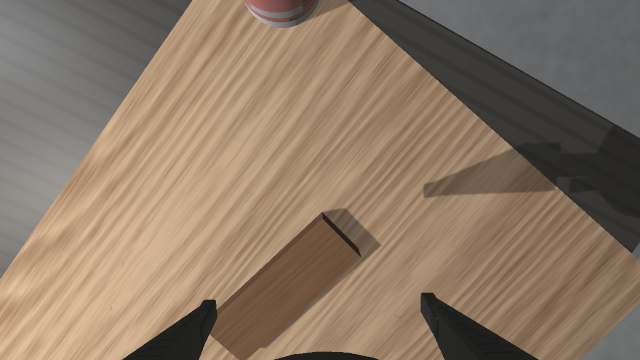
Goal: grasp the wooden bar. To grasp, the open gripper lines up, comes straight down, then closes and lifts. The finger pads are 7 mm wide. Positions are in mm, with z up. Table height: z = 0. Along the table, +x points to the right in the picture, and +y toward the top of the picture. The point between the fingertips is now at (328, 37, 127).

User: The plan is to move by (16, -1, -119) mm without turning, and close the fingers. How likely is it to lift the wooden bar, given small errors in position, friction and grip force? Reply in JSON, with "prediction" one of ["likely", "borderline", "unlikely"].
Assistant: {"prediction": "unlikely"}

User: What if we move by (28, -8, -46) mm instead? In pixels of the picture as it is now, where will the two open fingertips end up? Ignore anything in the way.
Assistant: (287, 277) and (442, 272)

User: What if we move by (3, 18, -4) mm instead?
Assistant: (224, 267) and (426, 261)
